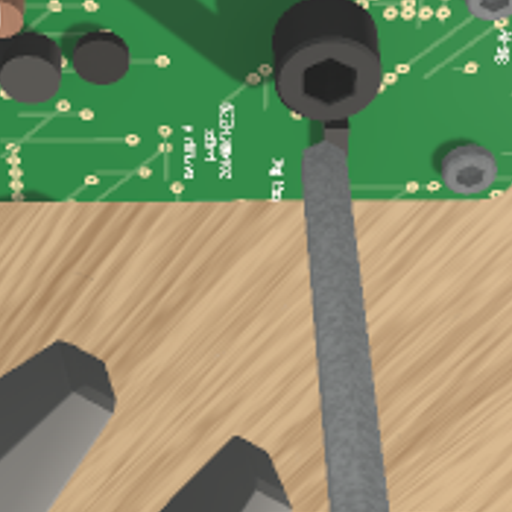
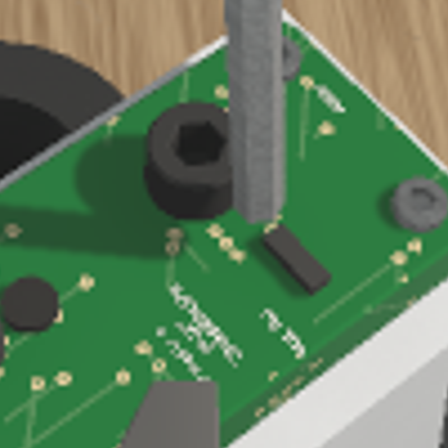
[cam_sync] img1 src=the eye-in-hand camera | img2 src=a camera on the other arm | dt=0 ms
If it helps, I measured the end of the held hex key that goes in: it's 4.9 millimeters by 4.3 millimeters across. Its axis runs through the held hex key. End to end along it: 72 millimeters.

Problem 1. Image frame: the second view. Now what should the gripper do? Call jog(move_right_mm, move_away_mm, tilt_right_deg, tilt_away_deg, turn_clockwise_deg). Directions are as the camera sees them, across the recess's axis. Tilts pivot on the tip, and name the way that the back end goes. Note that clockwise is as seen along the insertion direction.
jog(-6.8, 6.8, 6, -6, -3)
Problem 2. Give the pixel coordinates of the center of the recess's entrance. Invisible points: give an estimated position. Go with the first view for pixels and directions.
(328, 82)
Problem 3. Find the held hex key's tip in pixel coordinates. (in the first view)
(323, 159)
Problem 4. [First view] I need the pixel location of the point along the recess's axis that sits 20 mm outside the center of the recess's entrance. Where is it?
(340, 224)
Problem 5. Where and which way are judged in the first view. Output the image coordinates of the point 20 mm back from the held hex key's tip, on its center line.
(335, 278)
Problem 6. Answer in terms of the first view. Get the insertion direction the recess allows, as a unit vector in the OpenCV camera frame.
[0.00, -0.72, 0.69]
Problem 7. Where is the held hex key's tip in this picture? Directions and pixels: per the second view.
(258, 206)
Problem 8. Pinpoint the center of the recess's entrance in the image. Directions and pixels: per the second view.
(197, 142)
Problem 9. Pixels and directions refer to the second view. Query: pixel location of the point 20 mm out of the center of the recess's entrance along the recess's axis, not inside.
(208, 23)
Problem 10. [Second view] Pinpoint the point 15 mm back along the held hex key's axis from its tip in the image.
(256, 108)
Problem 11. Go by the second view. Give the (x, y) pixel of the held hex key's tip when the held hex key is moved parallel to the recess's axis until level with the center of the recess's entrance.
(258, 208)
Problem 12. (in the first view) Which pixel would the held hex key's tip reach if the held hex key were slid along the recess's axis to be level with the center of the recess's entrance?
(322, 156)
